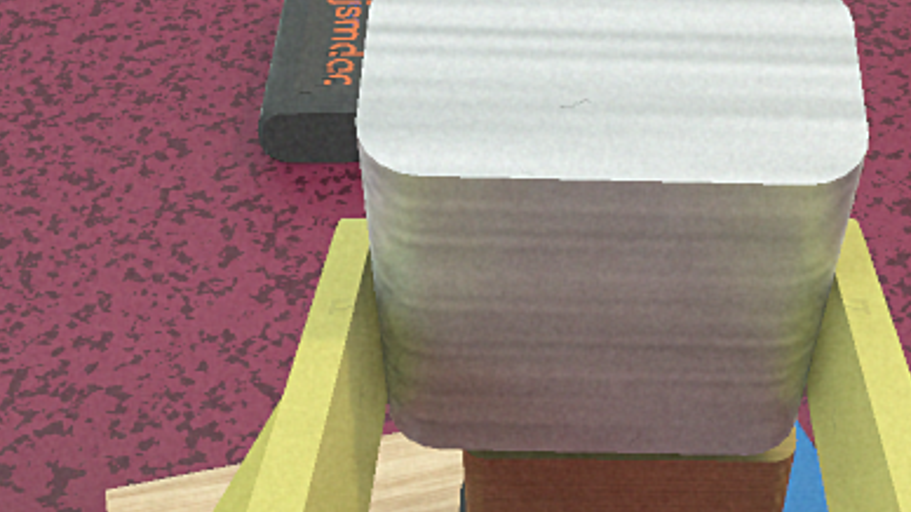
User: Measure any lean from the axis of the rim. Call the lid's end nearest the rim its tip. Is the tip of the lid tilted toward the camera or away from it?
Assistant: away
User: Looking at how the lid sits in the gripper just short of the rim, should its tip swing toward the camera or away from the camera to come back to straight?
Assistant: Its tip should swing 3° toward the camera.
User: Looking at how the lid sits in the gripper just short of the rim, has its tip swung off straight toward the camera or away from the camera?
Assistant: Its tip has swung 3° away from the camera.
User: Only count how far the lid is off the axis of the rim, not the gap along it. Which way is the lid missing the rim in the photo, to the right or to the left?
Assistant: It's missing it to the left.
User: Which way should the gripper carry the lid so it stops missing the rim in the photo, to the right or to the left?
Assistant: It should carry it to the right.
